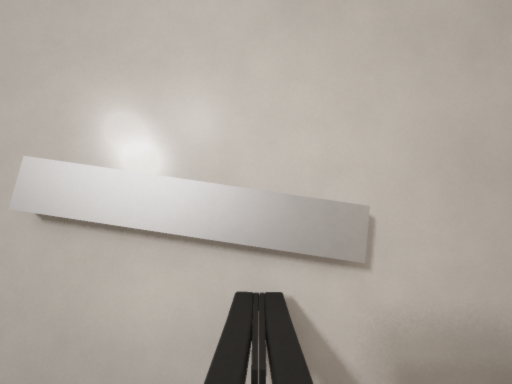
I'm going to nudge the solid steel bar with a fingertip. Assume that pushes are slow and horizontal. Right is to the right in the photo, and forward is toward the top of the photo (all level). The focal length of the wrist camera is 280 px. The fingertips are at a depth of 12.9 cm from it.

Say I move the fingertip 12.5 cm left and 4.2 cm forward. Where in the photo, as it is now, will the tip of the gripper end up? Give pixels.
(2, 208)

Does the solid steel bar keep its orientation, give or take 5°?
Yes.

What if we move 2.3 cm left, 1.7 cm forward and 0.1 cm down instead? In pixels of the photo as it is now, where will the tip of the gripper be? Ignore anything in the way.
(210, 261)

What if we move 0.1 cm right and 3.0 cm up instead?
(262, 319)
